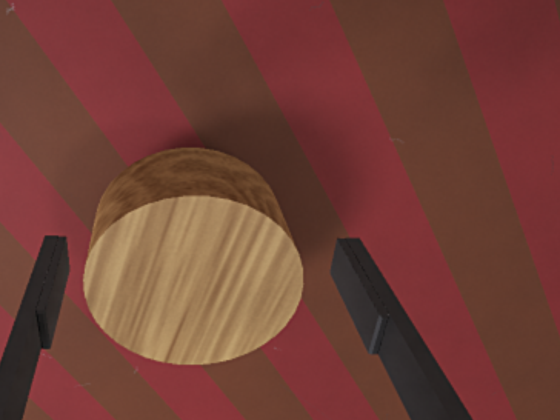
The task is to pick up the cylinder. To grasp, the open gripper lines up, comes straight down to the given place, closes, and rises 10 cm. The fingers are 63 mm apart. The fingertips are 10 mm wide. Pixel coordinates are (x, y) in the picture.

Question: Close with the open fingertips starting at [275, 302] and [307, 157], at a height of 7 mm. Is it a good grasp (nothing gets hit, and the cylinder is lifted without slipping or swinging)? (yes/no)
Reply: no
